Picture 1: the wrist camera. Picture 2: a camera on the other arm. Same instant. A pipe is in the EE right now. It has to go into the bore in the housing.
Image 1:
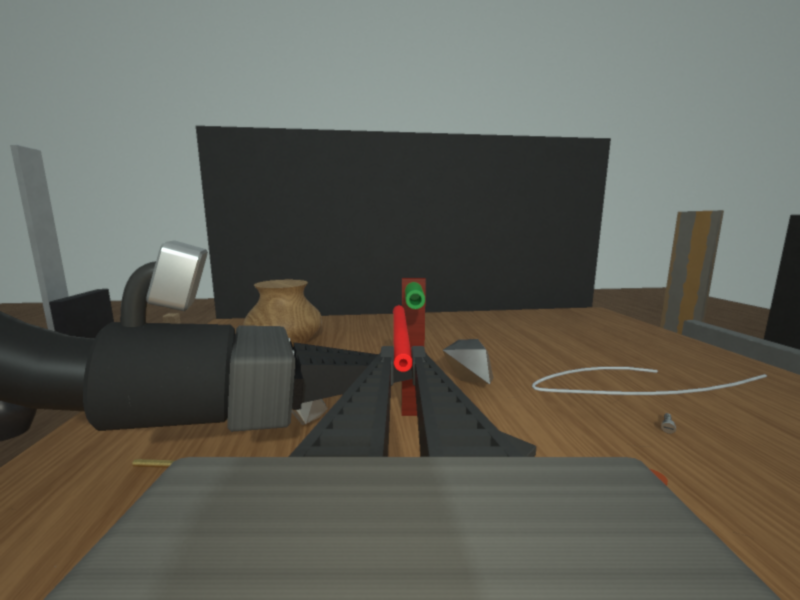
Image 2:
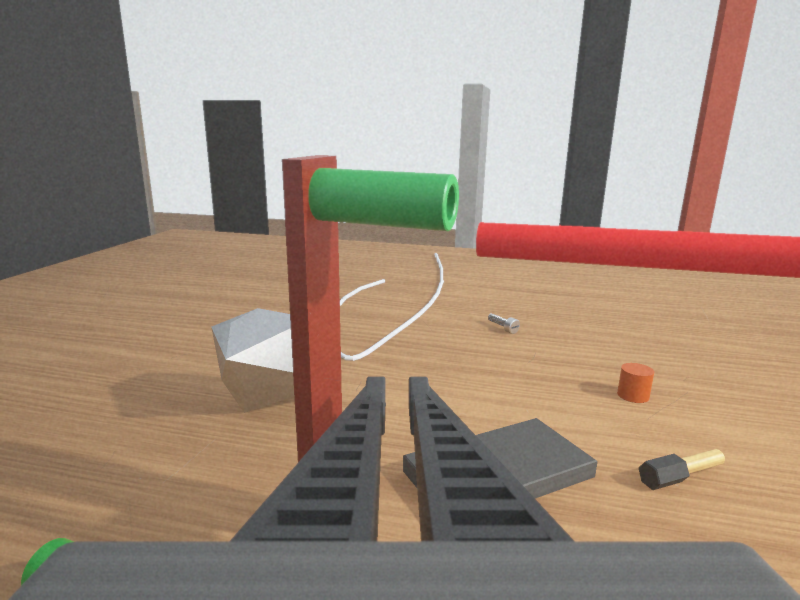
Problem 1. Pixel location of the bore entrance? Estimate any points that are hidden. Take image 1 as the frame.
(415, 299)
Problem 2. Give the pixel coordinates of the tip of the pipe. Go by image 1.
(398, 311)
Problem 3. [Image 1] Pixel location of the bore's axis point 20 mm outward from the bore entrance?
(416, 305)
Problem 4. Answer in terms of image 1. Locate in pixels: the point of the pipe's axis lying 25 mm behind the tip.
(399, 318)
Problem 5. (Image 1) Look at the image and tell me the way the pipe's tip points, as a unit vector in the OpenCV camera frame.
[-0.02, -0.18, 0.98]
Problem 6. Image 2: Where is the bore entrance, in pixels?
(451, 203)
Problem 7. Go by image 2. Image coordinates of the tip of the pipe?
(479, 239)
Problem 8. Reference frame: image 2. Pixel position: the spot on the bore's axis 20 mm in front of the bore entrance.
(523, 207)
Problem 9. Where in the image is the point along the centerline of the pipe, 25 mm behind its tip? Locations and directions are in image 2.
(581, 245)
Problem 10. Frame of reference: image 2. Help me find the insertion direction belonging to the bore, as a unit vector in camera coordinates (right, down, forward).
[-0.93, -0.13, 0.34]
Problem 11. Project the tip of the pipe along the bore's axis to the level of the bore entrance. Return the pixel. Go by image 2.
(436, 235)
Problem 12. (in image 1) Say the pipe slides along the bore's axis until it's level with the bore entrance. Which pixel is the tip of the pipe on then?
(398, 307)
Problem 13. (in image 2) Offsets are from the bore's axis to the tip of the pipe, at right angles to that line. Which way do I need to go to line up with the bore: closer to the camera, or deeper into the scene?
Deeper into the scene.
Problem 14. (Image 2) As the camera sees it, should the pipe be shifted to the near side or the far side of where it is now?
the far side
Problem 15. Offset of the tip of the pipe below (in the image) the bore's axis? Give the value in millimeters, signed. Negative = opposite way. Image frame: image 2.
+9.1
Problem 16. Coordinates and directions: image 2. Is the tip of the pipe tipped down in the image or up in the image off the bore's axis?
Down
